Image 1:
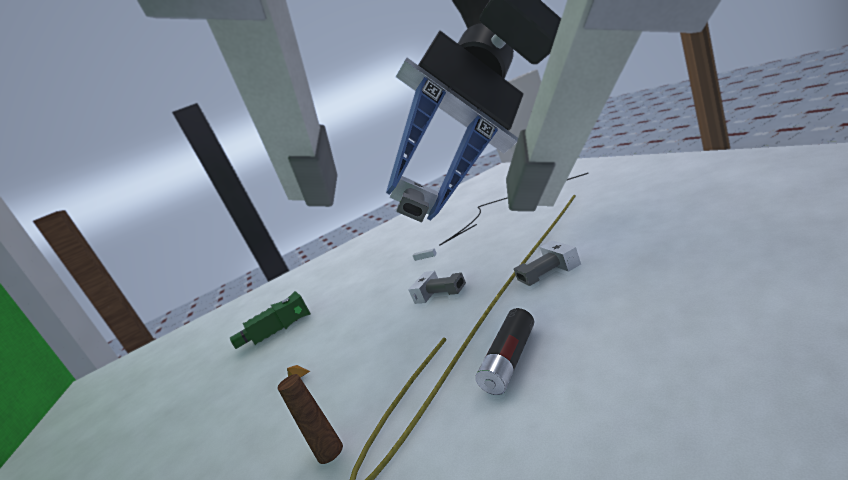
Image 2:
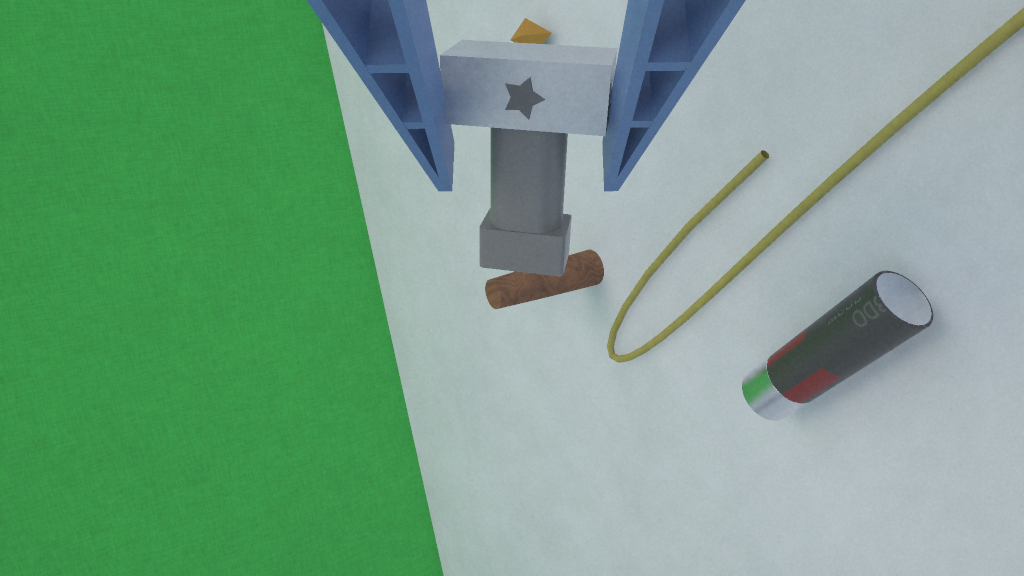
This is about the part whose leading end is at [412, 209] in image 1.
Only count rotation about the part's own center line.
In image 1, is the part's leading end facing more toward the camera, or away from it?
Toward
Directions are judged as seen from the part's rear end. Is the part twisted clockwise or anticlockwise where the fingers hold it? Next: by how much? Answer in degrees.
10 degrees clockwise
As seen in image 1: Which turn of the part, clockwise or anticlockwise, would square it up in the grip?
Clockwise
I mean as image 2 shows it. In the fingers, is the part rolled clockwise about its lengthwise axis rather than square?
Yes
